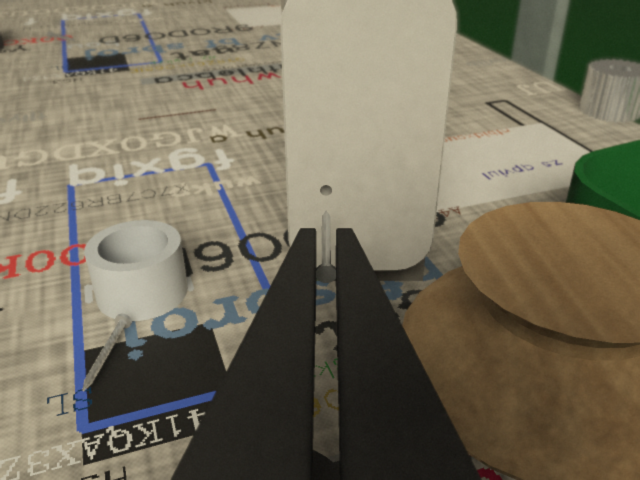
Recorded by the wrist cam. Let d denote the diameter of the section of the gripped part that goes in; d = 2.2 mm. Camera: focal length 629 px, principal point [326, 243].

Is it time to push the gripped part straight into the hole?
Yes. It's lined up and straight, so guide it straight in.
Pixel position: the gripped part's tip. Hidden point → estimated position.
[326, 210]
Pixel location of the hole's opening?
[326, 190]
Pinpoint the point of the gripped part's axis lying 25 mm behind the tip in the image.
[326, 265]
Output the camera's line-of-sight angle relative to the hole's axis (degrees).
28°
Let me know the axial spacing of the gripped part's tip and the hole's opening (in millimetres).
10.8 mm
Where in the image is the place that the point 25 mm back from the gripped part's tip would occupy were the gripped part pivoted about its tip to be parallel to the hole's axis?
[326, 265]
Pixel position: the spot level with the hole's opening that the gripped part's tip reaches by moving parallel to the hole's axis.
[326, 191]
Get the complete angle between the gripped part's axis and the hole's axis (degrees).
0°
